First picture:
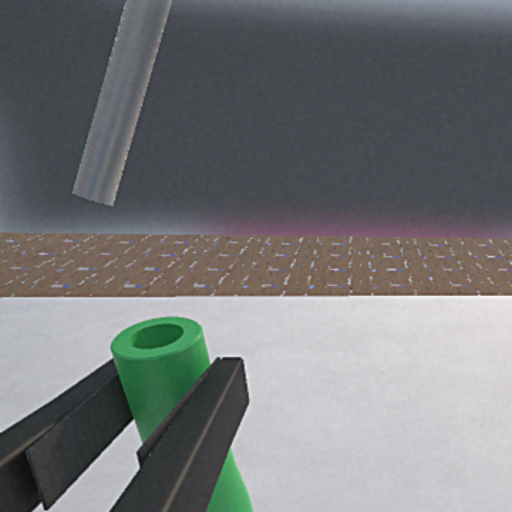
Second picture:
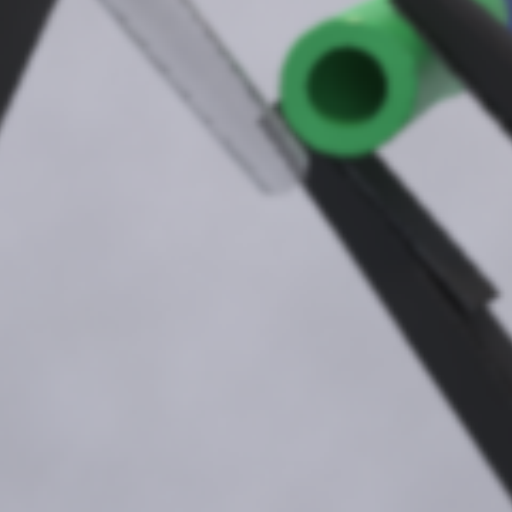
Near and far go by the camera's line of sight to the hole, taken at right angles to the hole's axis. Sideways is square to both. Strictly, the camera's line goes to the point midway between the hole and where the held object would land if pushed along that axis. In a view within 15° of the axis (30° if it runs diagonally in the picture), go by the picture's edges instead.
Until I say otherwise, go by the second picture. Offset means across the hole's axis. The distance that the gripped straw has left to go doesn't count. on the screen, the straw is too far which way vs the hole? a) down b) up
a
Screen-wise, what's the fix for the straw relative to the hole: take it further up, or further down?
Take it further up on the screen.
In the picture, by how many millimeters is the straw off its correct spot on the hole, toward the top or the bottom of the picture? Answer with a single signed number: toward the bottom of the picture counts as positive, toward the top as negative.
+3.8 mm
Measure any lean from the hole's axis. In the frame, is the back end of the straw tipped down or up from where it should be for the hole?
up
